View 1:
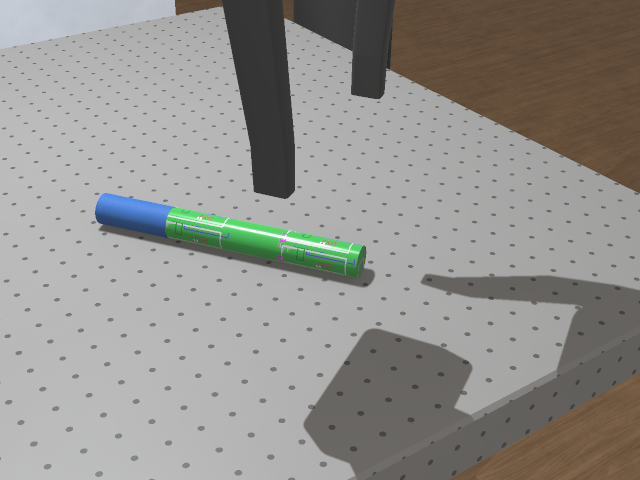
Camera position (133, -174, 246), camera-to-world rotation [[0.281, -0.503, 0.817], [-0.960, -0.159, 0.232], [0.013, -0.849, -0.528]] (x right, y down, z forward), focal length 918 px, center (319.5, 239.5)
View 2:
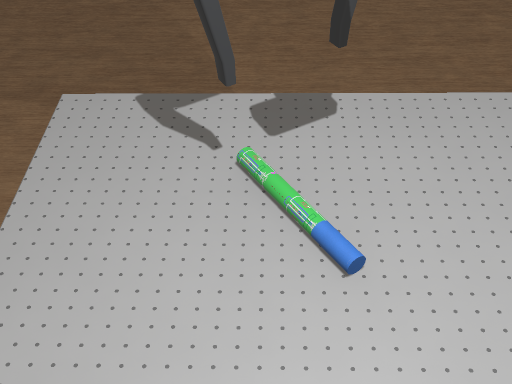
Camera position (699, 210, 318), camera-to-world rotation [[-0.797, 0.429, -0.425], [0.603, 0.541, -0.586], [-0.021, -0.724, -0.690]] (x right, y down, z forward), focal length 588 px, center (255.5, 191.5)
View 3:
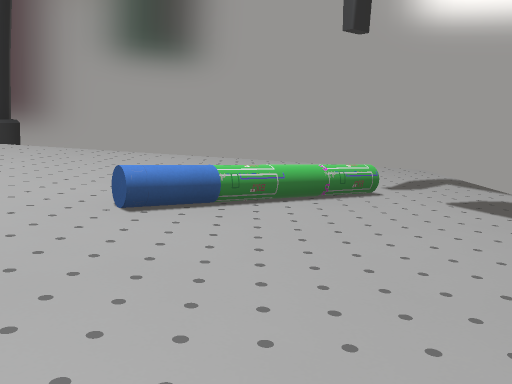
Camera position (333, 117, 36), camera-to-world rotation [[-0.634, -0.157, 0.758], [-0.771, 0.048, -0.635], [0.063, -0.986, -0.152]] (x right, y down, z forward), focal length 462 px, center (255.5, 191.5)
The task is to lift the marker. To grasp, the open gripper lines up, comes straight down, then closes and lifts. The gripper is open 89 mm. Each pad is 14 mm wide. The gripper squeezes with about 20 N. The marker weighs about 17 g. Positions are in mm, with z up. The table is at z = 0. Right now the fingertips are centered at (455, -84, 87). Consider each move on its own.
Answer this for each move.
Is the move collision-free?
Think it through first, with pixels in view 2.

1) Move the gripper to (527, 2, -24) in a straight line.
Path of the gripper's tip: (284, 61) to (280, 275)
Height above the table: 87 mm to -24 mm
After 125 mm, a finger hits the table at (231, 262).
Answer: No

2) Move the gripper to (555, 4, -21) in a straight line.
Path of the gripper's tip: (284, 61) to (251, 294)
Height above the table: 87 mm to -21 mm
After 129 mm, a finger hits the marker at (315, 212).
Answer: No
